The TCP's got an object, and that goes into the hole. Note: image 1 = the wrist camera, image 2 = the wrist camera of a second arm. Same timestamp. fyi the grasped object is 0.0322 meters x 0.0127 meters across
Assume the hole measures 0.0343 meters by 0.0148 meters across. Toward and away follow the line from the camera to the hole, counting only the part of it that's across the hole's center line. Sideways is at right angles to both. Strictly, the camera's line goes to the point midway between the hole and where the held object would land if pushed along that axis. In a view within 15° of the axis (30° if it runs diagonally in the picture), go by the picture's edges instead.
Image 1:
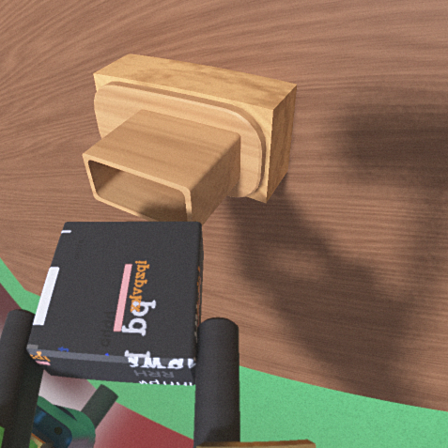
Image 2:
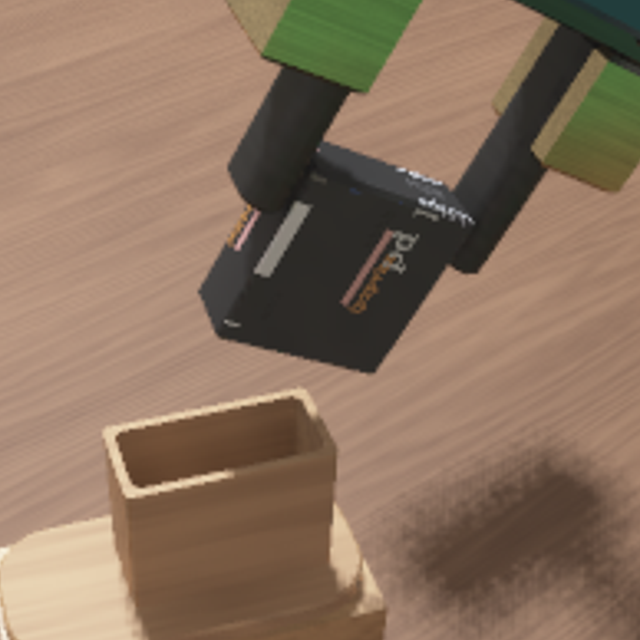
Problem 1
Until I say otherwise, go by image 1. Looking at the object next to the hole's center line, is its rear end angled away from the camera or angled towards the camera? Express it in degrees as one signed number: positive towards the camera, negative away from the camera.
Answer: 16

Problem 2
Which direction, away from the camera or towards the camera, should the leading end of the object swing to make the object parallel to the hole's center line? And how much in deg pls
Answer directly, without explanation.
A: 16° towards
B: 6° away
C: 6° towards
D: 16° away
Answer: A

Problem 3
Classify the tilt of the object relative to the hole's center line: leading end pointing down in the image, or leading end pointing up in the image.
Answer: Up

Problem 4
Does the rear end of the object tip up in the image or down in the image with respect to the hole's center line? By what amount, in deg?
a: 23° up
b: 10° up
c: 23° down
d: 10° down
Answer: c

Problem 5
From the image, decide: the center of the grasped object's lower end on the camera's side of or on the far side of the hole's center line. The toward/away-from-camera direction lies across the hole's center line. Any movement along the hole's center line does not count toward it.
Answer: Camera's side

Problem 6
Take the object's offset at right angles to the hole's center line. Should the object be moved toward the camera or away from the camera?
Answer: away from the camera

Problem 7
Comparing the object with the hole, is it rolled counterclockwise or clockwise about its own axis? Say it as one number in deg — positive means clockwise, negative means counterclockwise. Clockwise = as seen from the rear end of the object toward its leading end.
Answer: 1
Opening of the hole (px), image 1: [135, 194]
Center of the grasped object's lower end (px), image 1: [134, 237]
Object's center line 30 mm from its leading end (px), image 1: [114, 355]
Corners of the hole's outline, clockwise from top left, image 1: [86, 158], [184, 191], [188, 232], [97, 196]
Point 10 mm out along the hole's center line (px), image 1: [113, 216]
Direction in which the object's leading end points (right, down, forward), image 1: [0.00, -0.75, 0.67]
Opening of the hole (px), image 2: [219, 440]
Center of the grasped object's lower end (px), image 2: [286, 336]
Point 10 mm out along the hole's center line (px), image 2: [218, 396]
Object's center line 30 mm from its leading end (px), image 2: [375, 193]
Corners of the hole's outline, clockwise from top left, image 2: [112, 432], [299, 394], [327, 448], [132, 490]
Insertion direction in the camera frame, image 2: [0.03, 0.78, 0.63]
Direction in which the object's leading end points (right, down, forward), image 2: [-0.43, 0.74, 0.51]
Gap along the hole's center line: 16.4 mm
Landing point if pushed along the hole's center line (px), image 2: [284, 409]
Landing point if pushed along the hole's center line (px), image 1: [172, 196]

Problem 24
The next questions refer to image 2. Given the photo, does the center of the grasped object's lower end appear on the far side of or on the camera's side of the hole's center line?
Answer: Far side

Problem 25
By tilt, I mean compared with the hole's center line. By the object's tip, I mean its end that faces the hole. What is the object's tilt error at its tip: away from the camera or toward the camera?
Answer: The tip is off by 6° toward the camera.

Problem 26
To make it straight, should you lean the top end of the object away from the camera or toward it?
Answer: toward
